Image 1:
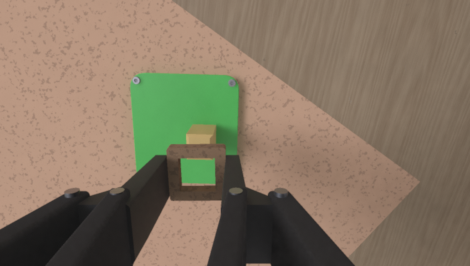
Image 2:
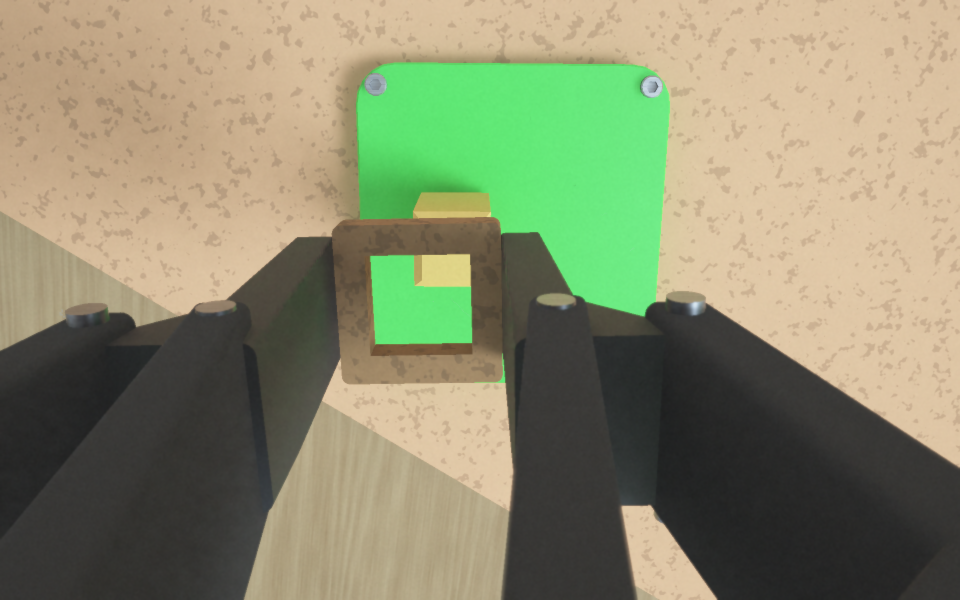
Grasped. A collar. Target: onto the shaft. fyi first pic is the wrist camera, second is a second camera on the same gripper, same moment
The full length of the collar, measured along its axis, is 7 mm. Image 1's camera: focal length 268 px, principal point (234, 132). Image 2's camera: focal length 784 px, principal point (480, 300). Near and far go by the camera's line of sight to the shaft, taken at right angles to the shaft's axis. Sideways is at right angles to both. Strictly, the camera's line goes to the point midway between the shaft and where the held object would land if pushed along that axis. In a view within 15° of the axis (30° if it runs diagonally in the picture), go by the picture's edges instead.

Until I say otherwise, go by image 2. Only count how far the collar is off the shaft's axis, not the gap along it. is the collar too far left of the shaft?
yes
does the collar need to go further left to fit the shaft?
no
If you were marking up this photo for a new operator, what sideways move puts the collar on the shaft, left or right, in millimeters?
Right, 4.3 mm
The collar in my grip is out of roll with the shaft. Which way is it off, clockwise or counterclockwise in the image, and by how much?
Counterclockwise, by 2°.
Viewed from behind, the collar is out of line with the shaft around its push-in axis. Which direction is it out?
Counterclockwise
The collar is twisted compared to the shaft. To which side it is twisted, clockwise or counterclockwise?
Counterclockwise
